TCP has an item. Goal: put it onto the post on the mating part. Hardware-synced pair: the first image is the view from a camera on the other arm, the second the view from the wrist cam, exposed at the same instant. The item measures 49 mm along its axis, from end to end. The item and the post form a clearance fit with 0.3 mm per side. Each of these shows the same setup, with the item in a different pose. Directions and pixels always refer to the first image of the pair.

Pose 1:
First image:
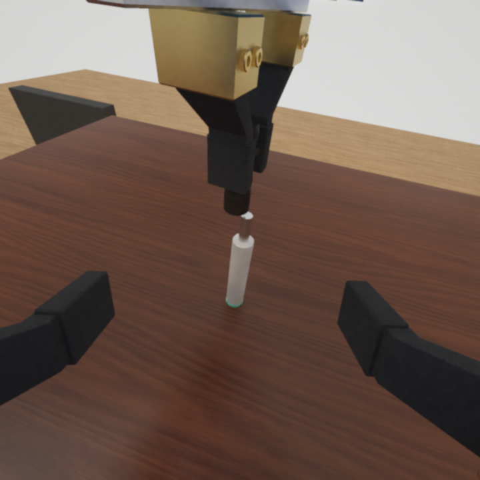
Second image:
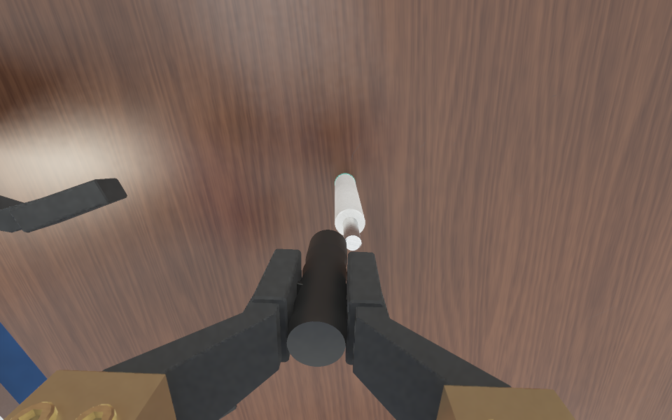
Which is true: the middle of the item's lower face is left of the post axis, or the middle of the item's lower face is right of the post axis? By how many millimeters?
Left, 7.2 mm
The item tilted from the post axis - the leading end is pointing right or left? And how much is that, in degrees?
Right, 1°
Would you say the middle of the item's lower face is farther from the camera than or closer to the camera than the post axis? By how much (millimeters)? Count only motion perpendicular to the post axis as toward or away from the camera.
Closer, 8.6 mm

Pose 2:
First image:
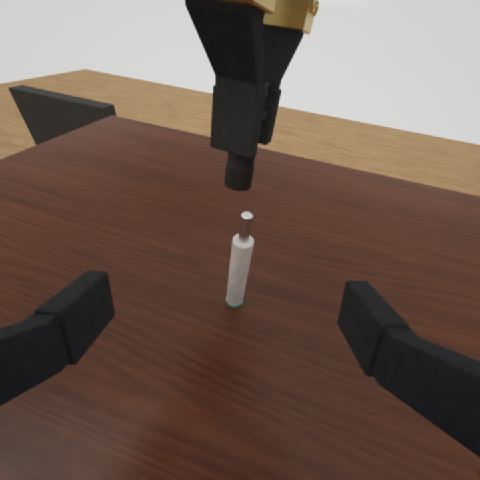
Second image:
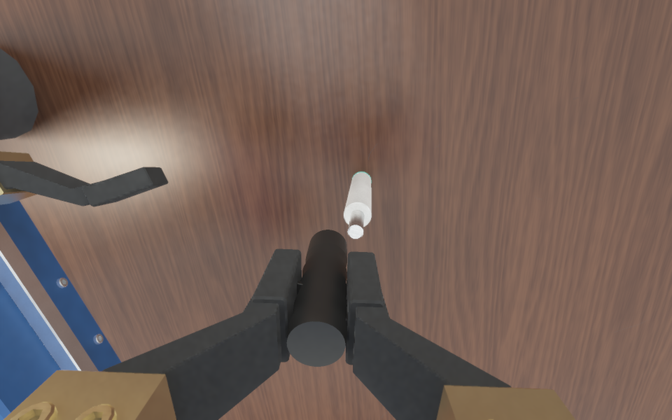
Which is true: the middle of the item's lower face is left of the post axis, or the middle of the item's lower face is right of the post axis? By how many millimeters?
Left, 7.8 mm
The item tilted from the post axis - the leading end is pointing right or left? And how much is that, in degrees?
Left, 2°
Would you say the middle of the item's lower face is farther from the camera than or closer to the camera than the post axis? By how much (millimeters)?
Closer, 7.6 mm

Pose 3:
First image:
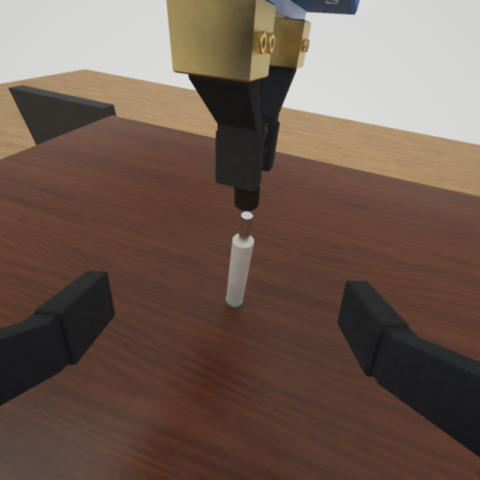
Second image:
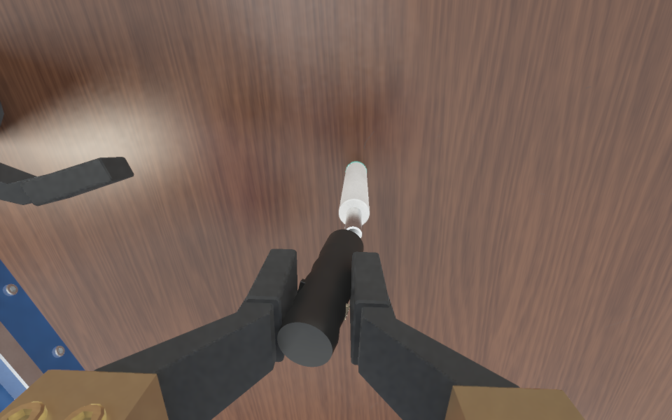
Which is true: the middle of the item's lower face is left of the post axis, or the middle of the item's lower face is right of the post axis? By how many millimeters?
Left, 1.4 mm
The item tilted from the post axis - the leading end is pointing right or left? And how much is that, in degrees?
Right, 3°
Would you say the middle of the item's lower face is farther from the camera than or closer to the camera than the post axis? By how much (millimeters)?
Closer, 2.6 mm

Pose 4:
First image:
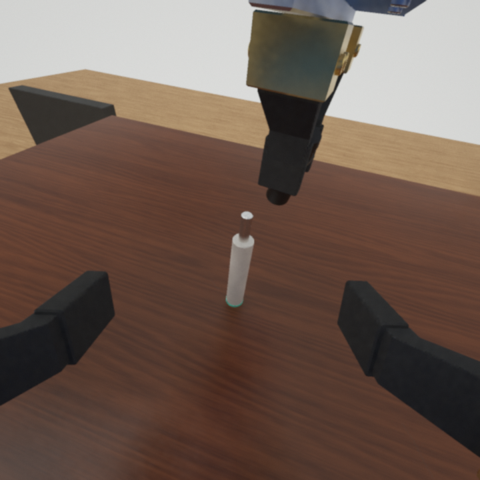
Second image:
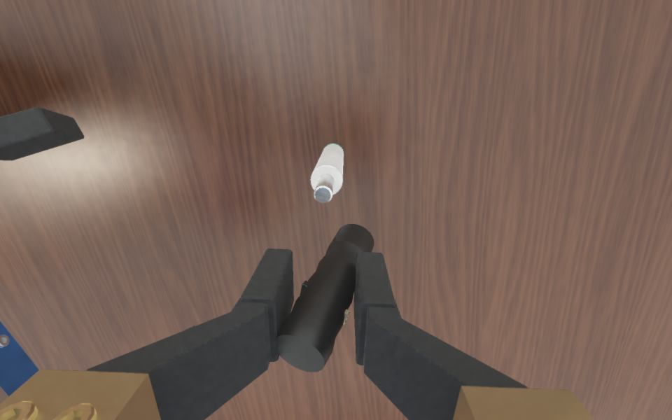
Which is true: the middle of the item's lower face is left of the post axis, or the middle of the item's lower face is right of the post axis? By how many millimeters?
Right, 16.6 mm
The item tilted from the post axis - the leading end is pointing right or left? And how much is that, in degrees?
Left, 6°
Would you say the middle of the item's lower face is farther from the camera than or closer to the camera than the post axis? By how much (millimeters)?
Farther, 9.9 mm
